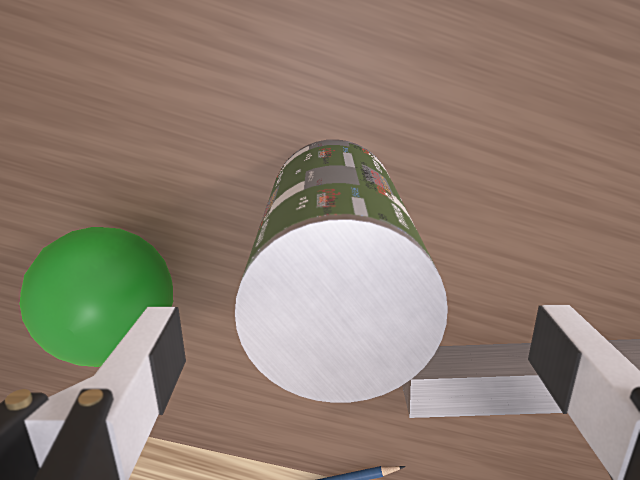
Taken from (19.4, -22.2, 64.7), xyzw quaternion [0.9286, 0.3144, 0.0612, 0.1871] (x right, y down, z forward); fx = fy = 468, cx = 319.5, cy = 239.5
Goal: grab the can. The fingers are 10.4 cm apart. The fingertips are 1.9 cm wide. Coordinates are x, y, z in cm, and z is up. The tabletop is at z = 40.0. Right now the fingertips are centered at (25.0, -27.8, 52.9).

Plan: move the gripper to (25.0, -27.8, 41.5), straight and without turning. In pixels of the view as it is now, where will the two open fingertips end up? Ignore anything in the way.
(242, 209) and (441, 208)

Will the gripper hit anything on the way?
Yes

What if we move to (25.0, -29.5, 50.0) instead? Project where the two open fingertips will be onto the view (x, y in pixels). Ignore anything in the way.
(180, 320) and (464, 318)

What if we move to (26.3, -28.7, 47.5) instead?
(233, 289) and (483, 288)
